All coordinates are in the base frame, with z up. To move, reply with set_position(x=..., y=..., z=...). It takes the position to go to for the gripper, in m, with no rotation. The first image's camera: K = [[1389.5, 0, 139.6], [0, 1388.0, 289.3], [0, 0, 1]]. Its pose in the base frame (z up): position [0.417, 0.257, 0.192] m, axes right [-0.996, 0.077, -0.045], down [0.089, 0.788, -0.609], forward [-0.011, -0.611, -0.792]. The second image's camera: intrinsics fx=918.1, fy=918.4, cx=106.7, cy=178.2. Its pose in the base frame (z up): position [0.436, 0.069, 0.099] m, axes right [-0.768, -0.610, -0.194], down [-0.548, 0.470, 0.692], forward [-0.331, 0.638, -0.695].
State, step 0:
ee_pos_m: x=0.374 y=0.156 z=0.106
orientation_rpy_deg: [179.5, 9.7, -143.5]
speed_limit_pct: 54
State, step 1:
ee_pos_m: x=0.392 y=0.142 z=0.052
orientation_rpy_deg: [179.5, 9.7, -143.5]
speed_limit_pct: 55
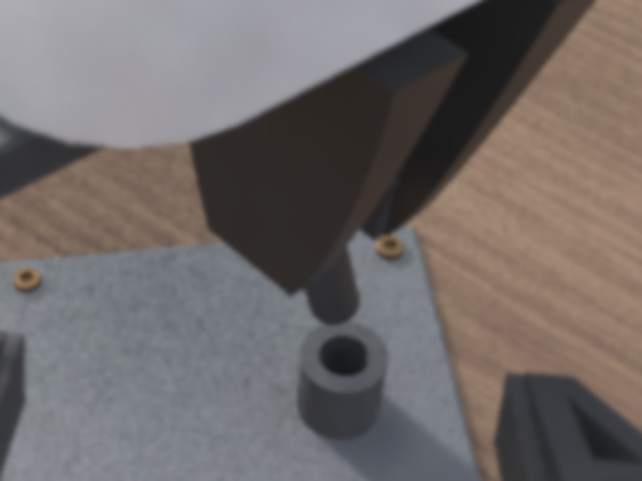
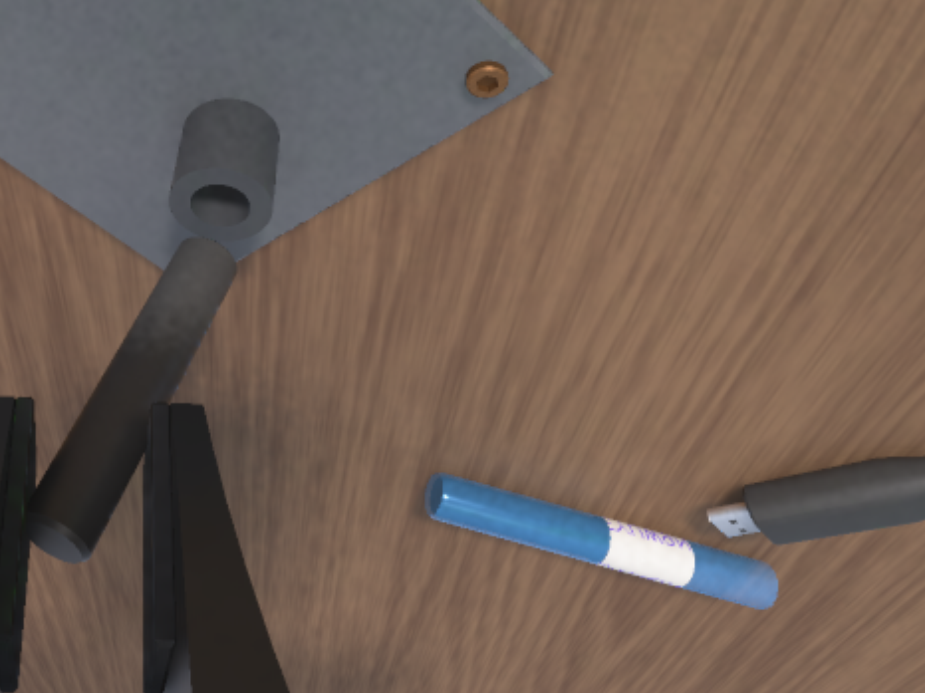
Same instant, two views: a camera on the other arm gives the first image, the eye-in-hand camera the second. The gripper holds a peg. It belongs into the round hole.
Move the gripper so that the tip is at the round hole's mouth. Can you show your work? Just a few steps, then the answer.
Now at x=0.392 y=0.142 z=0.052
Move by x=-0.002 y=0.002 z=-0.011
x: 0.392 - 0.002 = 0.390
y: 0.142 + 0.002 = 0.144
z: 0.052 - 0.011 = 0.041
Answer: set_position(x=0.390, y=0.144, z=0.041)
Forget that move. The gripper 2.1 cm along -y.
set_position(x=0.392, y=0.121, z=0.052)
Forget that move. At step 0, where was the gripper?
x=0.374 y=0.156 z=0.106
